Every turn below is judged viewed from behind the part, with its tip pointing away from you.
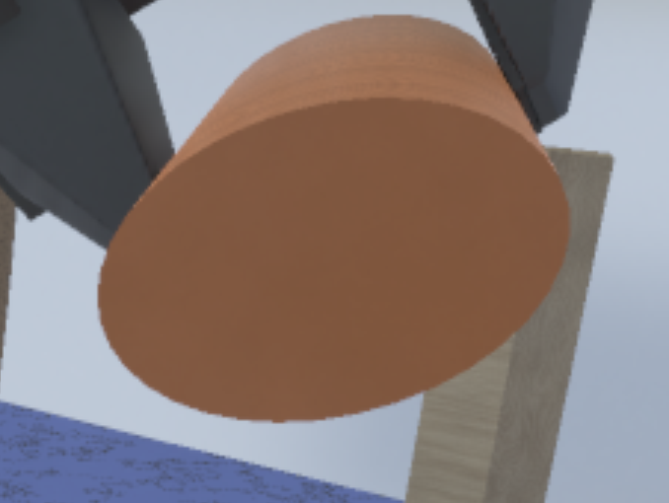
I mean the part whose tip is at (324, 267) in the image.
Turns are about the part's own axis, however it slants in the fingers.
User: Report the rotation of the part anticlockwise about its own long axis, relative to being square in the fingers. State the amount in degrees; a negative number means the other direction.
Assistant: 14
